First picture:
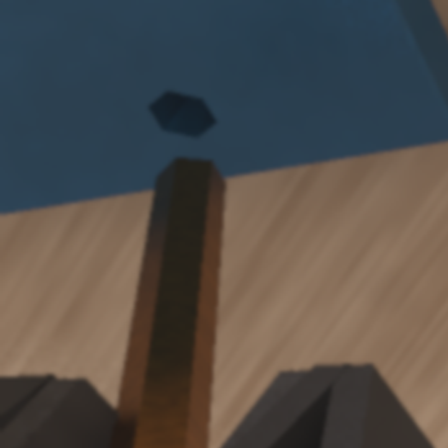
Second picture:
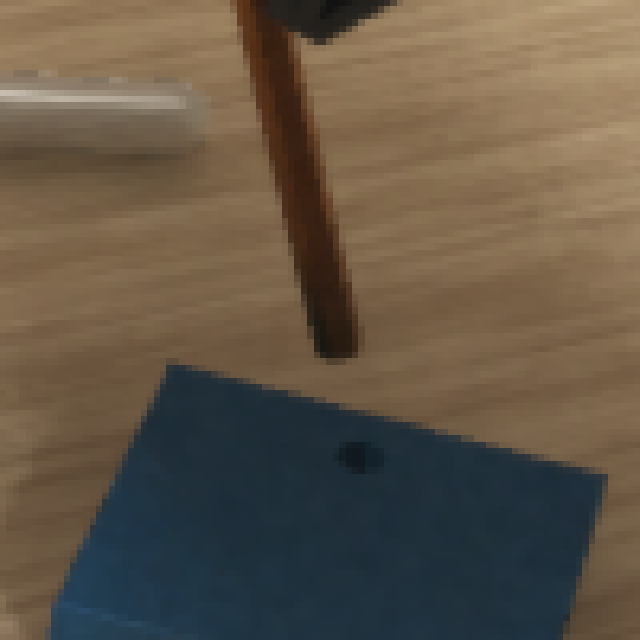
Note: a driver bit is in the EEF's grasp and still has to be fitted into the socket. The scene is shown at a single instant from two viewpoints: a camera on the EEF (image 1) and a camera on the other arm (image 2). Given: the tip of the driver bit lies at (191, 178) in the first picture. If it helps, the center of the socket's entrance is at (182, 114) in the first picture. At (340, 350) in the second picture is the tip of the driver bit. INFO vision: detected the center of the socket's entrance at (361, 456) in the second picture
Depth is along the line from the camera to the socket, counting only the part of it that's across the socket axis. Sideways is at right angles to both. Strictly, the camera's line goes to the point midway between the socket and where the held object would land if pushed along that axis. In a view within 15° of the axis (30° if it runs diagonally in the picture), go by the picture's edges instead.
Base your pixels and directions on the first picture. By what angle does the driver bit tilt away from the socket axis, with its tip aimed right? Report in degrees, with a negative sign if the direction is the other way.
-9
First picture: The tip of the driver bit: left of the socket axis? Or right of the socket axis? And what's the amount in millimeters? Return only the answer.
Right, 3.5 mm
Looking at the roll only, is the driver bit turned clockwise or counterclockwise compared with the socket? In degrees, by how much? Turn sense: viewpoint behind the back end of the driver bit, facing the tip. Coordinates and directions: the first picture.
Counterclockwise, 1°
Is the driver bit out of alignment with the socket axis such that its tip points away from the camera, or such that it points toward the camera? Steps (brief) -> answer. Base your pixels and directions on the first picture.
Tip at (191, 178)
30 mm back along its center line: (172, 338)
If it were straight, that would be at (31, 405)
The difference has a component of 96.5 px toward the camera
At about 10.98 px/mm, that's 96.5 / 10.98 = 8.8 mm
Its back end leans asin(8.8 / 30) = 17° that way, so its tip points away from the camera
Answer: Away
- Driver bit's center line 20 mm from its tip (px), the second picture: (301, 182)
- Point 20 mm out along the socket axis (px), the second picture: (393, 294)
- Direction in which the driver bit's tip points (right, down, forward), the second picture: [0.25, 0.75, 0.61]
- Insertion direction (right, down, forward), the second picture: [-0.09, 0.76, 0.65]
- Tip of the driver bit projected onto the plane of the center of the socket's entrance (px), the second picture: (322, 440)
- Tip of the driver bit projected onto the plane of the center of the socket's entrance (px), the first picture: (236, 115)
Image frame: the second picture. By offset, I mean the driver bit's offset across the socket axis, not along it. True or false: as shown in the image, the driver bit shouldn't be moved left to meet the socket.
True
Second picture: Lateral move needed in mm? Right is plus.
4.1 mm
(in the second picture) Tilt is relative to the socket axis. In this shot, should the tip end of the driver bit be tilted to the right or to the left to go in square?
It should be tilted to the left.
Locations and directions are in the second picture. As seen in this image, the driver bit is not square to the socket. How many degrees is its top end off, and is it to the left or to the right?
19 degrees, to the left
